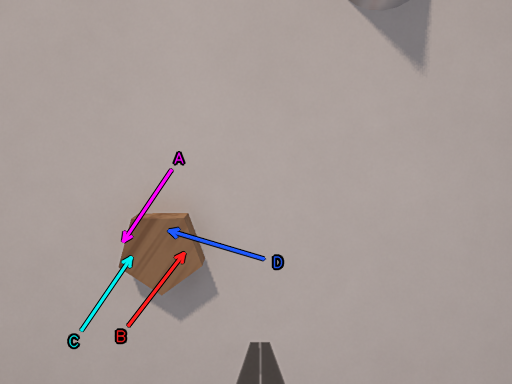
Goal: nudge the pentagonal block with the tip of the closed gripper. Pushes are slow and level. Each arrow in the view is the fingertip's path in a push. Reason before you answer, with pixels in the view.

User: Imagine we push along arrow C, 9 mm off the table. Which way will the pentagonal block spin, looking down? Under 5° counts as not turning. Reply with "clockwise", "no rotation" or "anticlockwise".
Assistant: Center of mass: [162, 249]
Path: [81, 330] to [130, 257]
Looking along the push, its line passes 12 mm left of the center of mass.
Pushing on the left turns it clockwise.
Answer: clockwise
